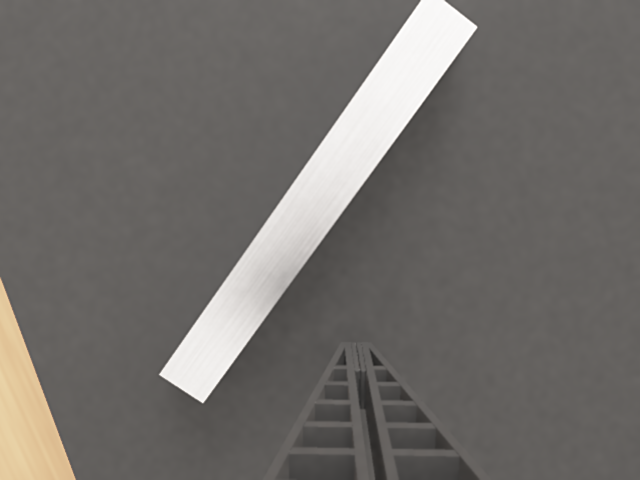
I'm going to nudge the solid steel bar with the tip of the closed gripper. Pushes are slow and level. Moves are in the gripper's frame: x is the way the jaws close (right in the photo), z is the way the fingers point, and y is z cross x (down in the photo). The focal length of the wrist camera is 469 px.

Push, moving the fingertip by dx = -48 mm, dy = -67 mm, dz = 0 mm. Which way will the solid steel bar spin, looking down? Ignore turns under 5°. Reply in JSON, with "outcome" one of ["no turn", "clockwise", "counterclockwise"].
{"outcome": "clockwise"}
